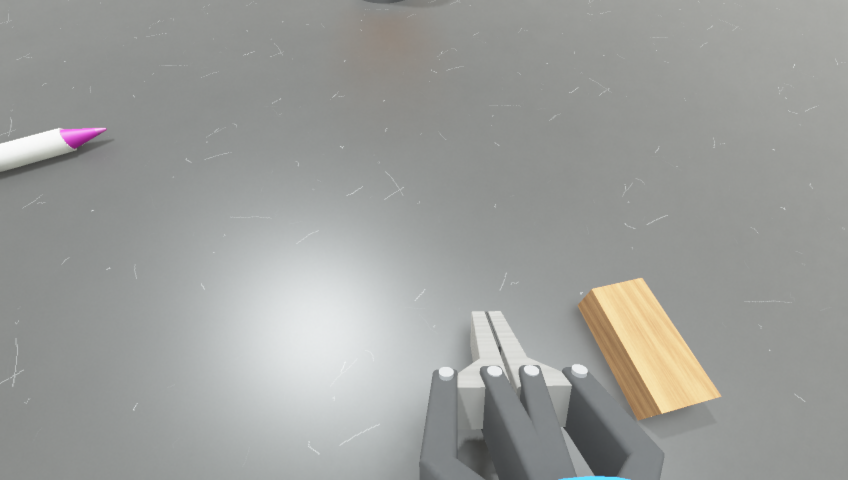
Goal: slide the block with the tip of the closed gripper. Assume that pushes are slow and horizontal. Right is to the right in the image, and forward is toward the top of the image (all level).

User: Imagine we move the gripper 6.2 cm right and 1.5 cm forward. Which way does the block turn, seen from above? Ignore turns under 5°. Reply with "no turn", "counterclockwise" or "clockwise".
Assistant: clockwise

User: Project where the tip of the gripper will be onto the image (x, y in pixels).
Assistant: (616, 297)

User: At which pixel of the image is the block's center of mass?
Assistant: (640, 344)

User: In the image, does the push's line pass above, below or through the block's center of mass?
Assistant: Above it
